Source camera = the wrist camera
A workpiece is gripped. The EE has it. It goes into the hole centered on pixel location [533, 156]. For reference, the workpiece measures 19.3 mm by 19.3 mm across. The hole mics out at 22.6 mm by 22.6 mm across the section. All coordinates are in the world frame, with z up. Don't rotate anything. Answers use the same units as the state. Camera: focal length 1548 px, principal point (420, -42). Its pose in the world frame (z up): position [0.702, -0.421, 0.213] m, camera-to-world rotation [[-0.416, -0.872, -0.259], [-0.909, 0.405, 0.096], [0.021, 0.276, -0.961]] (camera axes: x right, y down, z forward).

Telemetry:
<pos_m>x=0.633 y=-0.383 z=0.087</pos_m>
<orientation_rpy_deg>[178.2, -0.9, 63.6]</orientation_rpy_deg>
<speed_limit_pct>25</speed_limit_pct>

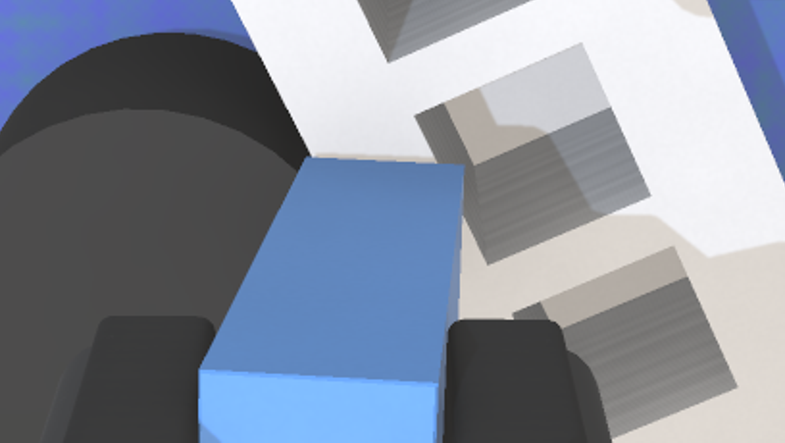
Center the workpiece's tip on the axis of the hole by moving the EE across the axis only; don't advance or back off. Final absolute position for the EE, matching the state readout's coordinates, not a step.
x=0.633 y=-0.404 z=0.087
